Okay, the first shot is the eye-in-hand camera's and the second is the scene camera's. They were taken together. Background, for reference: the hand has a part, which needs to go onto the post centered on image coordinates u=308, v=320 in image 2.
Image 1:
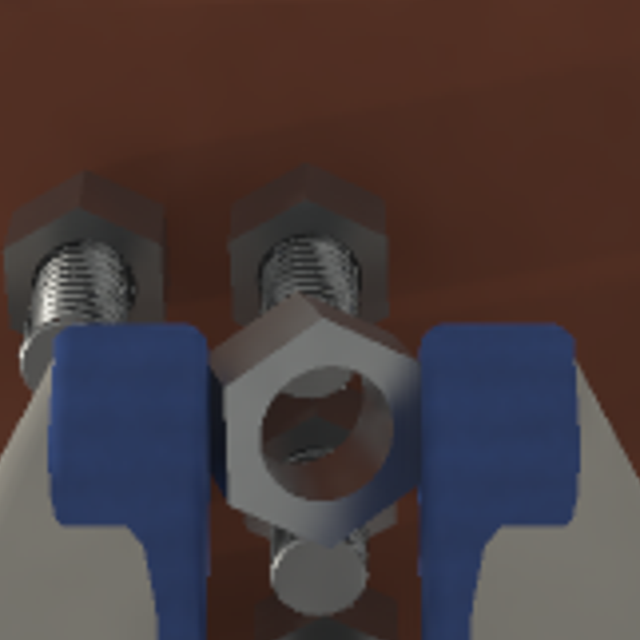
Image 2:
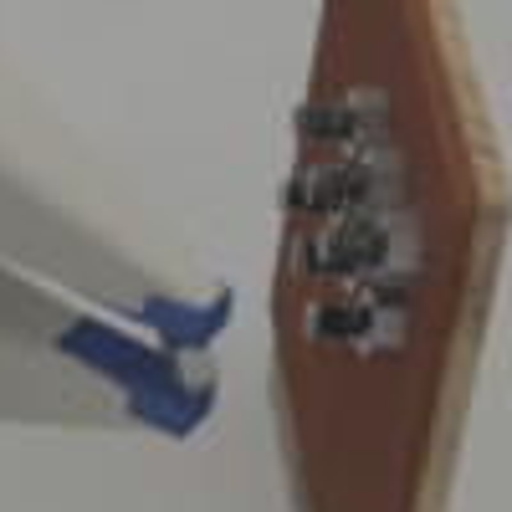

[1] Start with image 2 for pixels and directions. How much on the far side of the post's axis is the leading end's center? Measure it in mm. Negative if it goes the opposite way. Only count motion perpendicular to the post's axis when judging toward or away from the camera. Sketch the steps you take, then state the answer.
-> Image 2: leading end at (205, 351), post at (308, 320)
Image 1: leading end at (300, 399), post at (309, 357)
Let g be the gap along the axis, d the offset away from image 2's camera, and s the offset downward in image 2
s ≈ 5.0 mm
In image 2 it looks 14.6 mm out along the axis: 0.98 g + 0.2 d = 14.6
In image 1 it looks -0.4 mm across the axis (right is positive): 0.65 d + 0.76 s = -0.4
Solving: g = 16.2 mm, d = -6.5 mm
Final answer: -6.5

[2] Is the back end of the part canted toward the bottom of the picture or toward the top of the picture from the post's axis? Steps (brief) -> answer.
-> Leading end at (205, 351)
10 mm back along its center line: (140, 374)
If it were straight, that would be at (136, 349)
The difference has a component of 24.6 px toward the bottom of the picture
At about 6.87 px/mm, that's 24.6 / 6.87 = 3.6 mm
Its back end leans asin(3.6 / 10) = 21° that way, so its leading end points toward the top of the picture
Final answer: Down

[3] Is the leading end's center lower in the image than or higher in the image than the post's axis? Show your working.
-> Leading end at (205, 351), post at (308, 320)
Gap along the axis ≈ 16.2 mm
Pushed straight on, it lands at (316, 355)
Its miss has a component of 34.1 px toward the bottom of the picture
Scale that way ≈ 6.83 px/mm
Offset = 34.1 / 6.83 = 5.0 mm
Final answer: Lower
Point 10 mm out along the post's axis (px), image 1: (308, 462)
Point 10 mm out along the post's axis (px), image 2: (240, 318)
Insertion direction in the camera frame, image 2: [1.00, 0.03, 0.01]
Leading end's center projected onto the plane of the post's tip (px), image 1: (301, 232)

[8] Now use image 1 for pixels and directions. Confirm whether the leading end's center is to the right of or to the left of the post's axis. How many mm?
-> 0.5 mm left

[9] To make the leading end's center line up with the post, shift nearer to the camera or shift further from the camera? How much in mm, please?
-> 8.1 mm further

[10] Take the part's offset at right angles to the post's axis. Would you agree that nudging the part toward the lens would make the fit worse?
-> Yes
